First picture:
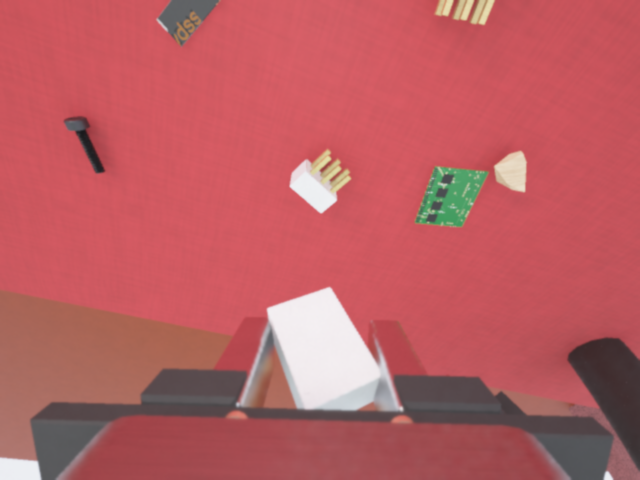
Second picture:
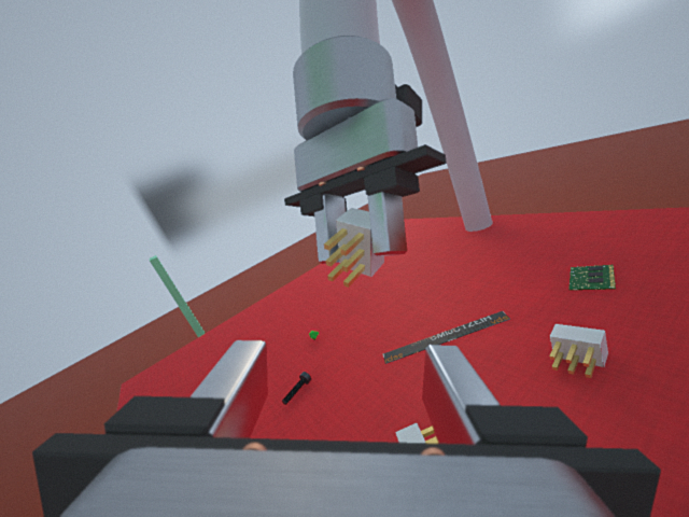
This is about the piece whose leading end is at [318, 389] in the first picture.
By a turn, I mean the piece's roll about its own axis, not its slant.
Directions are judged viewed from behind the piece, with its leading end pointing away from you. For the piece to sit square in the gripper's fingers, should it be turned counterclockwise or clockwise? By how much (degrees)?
clockwise, 25°

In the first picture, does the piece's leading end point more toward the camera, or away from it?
away

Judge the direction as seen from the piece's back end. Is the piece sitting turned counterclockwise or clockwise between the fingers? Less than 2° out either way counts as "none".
counterclockwise

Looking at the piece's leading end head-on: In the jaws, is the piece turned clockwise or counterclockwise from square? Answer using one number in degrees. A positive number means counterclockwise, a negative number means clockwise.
-25

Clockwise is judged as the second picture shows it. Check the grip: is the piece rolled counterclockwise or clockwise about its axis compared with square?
clockwise
